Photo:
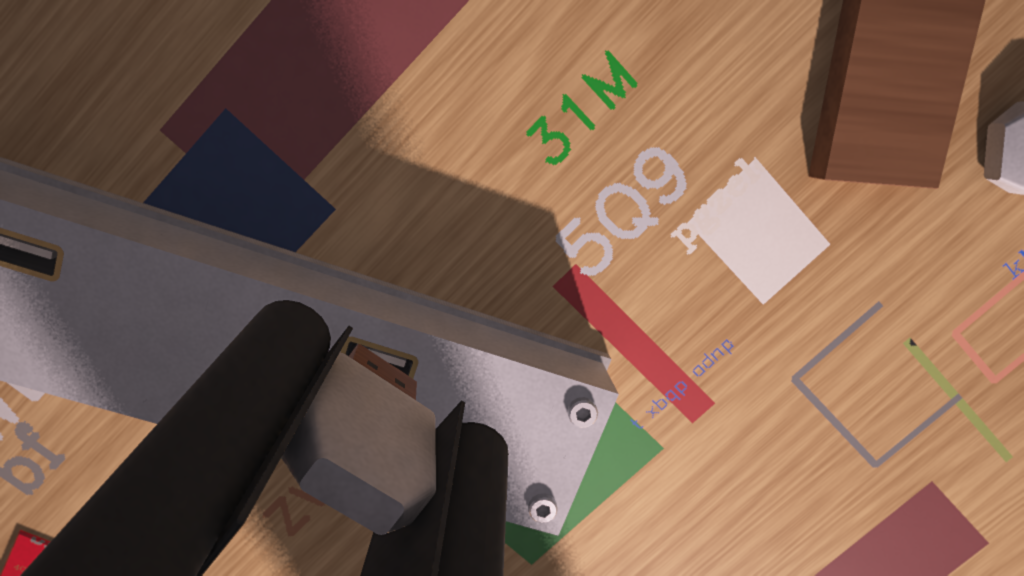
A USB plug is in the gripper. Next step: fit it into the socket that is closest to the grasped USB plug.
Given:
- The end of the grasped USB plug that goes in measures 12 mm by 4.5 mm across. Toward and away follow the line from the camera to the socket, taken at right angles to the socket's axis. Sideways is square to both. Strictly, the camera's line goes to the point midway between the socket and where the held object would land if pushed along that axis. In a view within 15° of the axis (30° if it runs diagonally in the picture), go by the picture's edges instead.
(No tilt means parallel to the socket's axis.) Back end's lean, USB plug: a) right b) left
a
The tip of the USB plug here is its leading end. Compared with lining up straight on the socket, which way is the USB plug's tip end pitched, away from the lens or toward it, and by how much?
Away from the lens, 4°
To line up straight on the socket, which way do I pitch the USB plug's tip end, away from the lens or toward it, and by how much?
Toward the lens, 4°
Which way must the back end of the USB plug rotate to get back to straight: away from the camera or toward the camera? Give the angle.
Away from the camera, 4°
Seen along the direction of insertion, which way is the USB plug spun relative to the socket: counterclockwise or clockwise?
It's spun clockwise.
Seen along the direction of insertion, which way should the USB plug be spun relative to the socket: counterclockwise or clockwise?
It should be spun counterclockwise.
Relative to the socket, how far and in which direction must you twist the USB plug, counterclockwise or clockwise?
Twist it 18° counterclockwise.
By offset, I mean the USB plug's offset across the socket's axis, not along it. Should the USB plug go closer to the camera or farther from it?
Farther
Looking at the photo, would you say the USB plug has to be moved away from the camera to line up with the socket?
Yes
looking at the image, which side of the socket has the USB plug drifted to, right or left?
right
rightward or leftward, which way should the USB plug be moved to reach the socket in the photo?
leftward
